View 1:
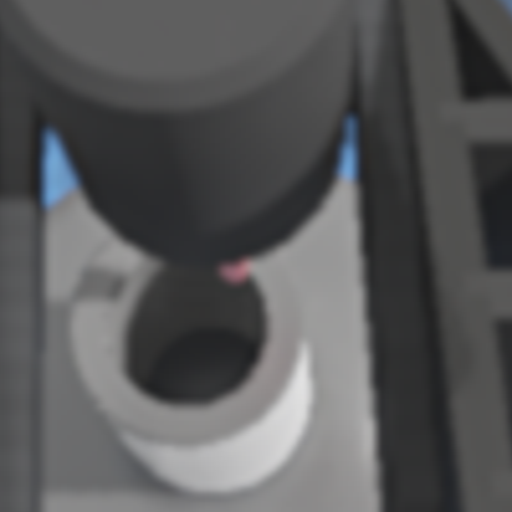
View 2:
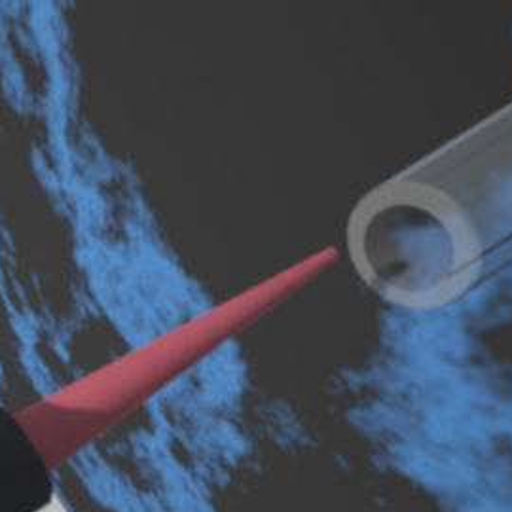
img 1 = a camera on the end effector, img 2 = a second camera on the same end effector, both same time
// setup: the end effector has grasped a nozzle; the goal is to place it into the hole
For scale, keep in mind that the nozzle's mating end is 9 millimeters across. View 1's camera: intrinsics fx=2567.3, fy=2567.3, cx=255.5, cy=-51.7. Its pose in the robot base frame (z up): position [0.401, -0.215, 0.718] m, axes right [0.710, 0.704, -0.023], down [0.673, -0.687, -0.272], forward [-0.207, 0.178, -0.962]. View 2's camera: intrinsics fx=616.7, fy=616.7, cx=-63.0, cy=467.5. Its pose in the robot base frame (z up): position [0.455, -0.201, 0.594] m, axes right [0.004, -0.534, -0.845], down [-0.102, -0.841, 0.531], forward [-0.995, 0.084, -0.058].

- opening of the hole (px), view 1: [187, 325]
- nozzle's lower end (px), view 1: [235, 268]
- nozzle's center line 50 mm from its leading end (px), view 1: [207, 129]
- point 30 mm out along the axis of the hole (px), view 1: [164, 265]
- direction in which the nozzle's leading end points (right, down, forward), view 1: [0.02, 0.27, 0.96]
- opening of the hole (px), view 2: [406, 249]
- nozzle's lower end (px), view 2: [332, 253]
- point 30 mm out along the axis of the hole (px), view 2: [224, 365]
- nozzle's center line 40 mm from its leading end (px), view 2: [83, 411]
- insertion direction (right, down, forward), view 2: [0.85, -0.53, 0.06]
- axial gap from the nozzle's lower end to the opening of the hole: 9.5 mm
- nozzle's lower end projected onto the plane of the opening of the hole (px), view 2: [389, 217]
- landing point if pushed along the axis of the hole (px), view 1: [238, 287]
